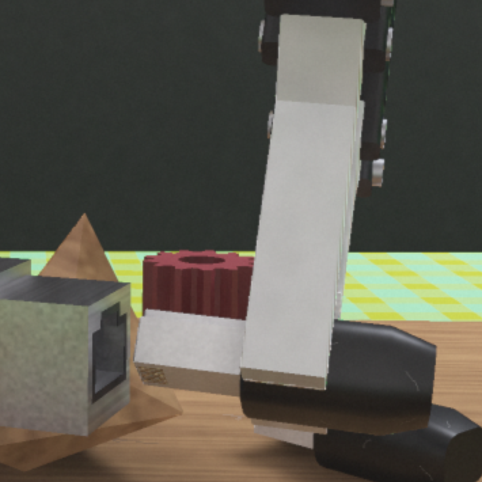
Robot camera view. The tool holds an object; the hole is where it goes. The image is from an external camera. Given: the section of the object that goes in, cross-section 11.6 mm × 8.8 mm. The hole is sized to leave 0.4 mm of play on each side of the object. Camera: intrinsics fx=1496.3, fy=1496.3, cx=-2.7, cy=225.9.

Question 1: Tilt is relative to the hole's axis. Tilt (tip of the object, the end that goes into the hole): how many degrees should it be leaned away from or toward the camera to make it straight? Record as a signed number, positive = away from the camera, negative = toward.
8°
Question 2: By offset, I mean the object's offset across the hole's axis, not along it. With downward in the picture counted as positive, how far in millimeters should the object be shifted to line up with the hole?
+1 mm
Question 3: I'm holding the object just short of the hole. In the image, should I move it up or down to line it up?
down
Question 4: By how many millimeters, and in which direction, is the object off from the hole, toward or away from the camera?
8 mm away from the camera
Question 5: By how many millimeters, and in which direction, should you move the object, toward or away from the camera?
8 mm toward the camera
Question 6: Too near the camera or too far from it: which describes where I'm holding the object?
Too far from it.
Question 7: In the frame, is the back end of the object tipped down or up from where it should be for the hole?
down
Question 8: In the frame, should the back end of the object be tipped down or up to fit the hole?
up
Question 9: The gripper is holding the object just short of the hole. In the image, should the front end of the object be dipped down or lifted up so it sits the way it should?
down
